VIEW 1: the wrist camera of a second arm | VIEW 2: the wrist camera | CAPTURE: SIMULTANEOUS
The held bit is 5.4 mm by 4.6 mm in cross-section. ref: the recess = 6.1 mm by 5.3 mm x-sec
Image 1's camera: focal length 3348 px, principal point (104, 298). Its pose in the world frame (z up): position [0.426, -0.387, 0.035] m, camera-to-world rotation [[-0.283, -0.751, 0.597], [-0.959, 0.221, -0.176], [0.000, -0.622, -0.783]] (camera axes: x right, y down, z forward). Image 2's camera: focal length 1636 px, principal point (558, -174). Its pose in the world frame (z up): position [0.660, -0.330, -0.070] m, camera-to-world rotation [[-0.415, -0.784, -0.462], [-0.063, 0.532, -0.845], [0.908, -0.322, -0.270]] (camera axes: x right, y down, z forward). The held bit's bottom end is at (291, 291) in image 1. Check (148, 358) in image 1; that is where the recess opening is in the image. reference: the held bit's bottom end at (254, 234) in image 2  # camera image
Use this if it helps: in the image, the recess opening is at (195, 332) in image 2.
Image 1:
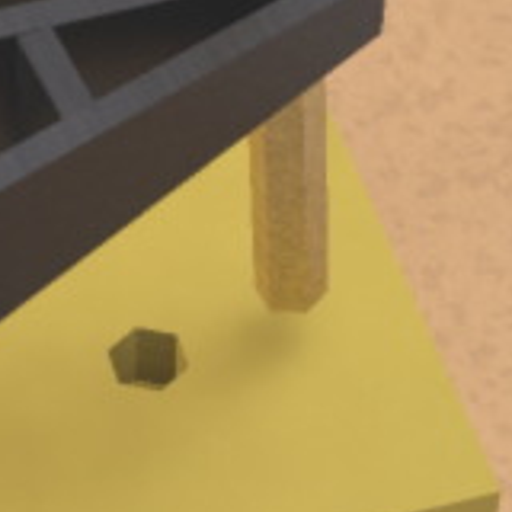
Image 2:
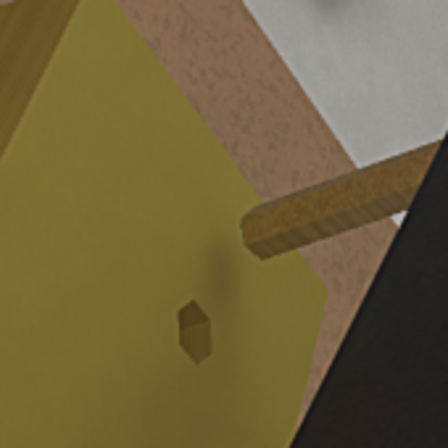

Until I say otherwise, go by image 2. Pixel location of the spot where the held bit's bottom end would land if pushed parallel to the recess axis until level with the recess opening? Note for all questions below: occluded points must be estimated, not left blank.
(221, 244)
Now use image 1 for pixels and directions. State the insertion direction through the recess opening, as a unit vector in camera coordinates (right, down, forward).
[0.00, 0.62, 0.78]
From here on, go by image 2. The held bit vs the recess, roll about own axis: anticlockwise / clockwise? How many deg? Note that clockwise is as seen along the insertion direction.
anticlockwise, 7 degrees
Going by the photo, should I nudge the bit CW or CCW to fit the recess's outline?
Nudge it 7° CW.
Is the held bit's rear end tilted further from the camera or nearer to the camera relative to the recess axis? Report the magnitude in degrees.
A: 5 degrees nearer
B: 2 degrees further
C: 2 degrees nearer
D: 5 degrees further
A
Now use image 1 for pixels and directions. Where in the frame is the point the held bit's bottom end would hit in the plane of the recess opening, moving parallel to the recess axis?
(289, 323)
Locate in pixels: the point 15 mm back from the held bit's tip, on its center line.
(287, 143)
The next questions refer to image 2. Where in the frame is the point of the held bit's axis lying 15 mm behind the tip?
(381, 189)
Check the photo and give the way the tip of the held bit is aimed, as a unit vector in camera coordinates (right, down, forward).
[-0.87, 0.37, 0.34]
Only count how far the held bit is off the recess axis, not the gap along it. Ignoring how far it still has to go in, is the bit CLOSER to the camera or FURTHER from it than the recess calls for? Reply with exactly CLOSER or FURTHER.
FURTHER
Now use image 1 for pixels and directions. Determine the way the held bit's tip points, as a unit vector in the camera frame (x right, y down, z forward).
[0.06, 0.68, 0.73]
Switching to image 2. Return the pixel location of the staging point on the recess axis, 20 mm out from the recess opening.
(384, 279)
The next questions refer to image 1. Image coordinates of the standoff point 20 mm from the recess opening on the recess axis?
(151, 178)
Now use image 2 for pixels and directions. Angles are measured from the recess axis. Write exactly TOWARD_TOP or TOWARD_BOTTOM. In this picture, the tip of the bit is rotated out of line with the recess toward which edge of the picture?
TOWARD_BOTTOM
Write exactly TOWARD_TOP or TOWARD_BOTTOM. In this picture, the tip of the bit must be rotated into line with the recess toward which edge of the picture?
TOWARD_TOP
